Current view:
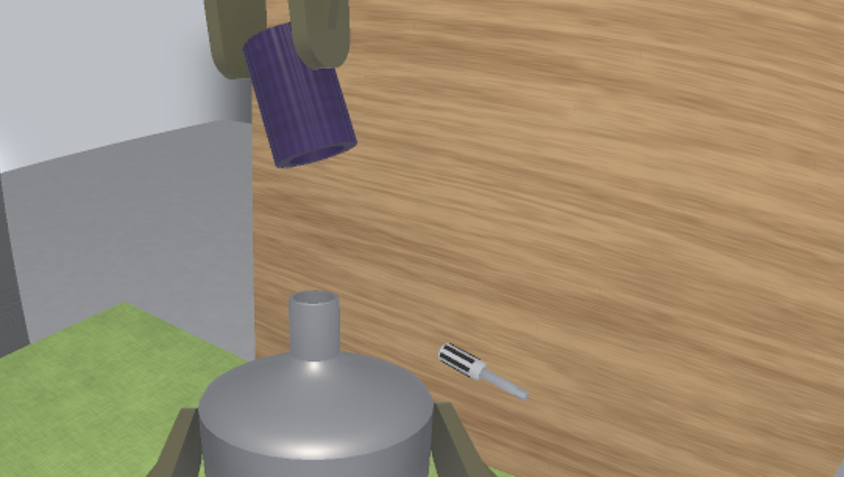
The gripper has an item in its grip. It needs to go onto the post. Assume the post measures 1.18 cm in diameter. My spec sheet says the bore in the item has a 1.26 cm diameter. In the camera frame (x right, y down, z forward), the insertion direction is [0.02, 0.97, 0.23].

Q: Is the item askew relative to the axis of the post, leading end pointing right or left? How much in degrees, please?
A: 15 degrees right
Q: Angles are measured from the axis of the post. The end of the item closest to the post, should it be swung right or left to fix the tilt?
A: It should be swung left.
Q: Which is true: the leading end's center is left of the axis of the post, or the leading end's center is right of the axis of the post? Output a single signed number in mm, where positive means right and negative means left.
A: 1.1
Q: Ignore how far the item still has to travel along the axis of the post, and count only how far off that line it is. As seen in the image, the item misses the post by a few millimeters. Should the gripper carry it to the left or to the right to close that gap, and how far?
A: To the left, 1.1 mm
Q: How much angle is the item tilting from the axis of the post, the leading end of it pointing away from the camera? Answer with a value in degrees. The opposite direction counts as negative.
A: -12
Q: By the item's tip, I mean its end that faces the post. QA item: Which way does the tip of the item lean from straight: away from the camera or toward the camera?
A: The tip leans 12° toward the camera.
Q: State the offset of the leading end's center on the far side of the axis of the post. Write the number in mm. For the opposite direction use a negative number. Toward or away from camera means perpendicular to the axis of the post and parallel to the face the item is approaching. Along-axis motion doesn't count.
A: -5.4
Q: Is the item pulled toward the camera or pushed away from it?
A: pulled
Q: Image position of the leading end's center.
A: (316, 155)
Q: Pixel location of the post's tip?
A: (314, 296)
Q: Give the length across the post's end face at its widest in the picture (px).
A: 51
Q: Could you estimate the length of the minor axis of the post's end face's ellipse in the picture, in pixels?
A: 14
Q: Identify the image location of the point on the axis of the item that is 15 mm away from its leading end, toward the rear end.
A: (297, 89)
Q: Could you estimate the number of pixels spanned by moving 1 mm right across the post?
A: 4.3
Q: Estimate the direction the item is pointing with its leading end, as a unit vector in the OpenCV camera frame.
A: [0.27, 0.96, 0.02]
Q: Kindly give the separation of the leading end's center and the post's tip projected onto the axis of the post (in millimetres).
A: 32.6
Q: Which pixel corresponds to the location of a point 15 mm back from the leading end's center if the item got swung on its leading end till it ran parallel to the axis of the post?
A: (315, 84)
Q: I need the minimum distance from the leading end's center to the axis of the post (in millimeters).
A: 5.5
